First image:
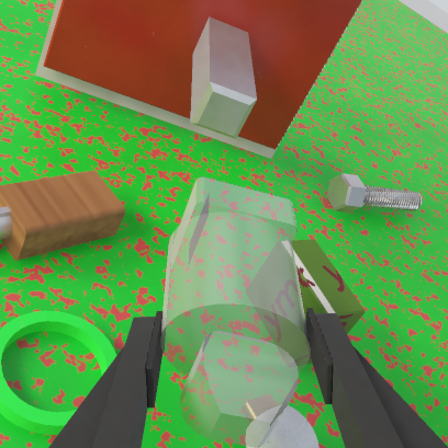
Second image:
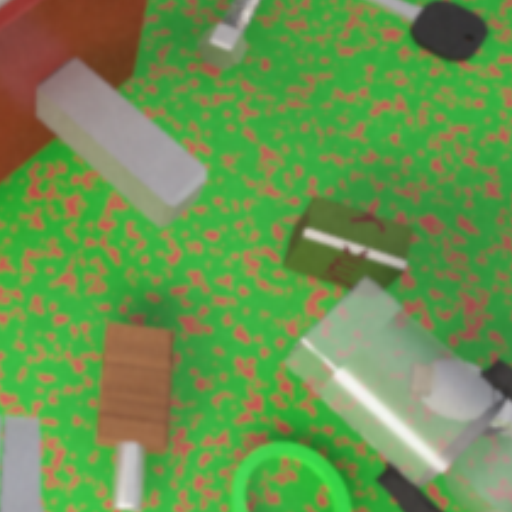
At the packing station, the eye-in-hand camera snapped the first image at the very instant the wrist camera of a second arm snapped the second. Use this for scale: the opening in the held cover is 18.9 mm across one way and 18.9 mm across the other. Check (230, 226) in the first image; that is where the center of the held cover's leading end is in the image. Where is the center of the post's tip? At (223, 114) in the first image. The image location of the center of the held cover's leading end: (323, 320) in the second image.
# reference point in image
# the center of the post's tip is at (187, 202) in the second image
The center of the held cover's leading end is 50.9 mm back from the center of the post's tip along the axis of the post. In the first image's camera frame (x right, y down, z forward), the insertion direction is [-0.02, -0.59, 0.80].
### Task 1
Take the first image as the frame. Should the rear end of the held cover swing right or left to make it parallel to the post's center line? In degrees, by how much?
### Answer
0.2° right
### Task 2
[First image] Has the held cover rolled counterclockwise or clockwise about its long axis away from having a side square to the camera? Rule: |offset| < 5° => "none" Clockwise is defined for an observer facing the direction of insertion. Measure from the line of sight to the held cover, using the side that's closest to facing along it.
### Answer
Clockwise
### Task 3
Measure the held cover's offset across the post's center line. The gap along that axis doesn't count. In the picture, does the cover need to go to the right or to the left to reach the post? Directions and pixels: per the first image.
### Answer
It needs to go to the left.
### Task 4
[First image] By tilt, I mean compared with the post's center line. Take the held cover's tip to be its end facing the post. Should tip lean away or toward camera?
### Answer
toward
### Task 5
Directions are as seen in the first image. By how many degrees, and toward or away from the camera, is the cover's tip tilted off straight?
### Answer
3.2 degrees, away from the camera.
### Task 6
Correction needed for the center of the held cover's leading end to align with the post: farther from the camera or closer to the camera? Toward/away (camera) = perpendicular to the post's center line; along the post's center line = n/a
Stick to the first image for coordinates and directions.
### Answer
Closer
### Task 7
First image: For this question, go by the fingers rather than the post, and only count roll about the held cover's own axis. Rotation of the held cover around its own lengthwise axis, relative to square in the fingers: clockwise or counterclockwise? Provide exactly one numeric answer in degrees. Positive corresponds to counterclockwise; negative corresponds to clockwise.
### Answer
-18.4
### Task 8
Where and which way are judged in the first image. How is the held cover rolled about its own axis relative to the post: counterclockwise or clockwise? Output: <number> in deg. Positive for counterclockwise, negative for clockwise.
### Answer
5.4
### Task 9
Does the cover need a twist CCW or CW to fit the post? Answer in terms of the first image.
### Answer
It needs a 5.4° twist CW.
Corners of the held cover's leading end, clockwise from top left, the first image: (197, 174), (294, 200), (260, 272), (169, 251)
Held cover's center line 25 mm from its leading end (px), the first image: (233, 287)
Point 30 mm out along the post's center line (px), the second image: (263, 270)
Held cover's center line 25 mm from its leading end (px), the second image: (397, 385)
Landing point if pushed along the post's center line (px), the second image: (191, 204)
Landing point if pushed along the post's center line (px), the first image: (226, 131)
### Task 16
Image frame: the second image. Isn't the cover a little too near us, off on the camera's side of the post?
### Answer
No
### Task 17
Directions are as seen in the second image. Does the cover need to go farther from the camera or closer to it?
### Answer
Closer to the camera, by 7 mm.
